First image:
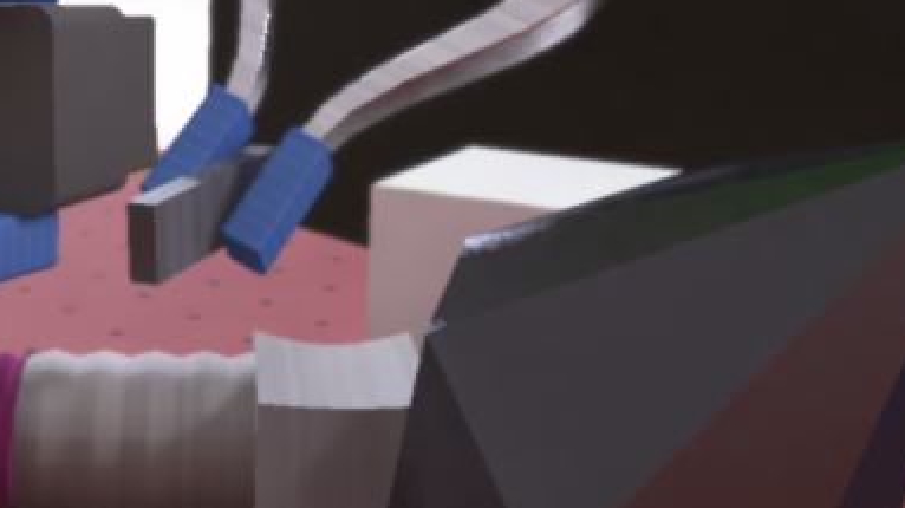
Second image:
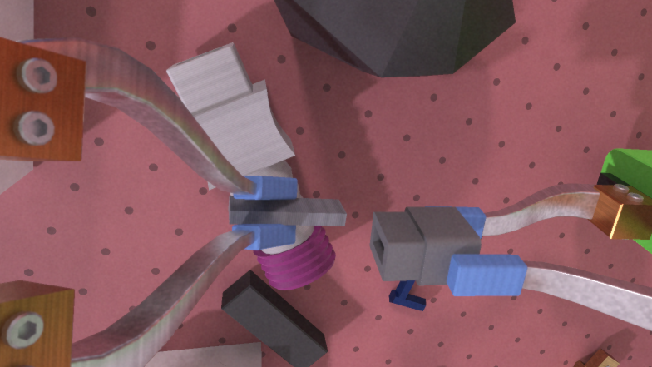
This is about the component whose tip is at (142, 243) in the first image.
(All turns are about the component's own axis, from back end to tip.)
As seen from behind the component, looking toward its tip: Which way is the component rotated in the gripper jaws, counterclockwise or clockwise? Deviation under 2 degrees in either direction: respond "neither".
clockwise
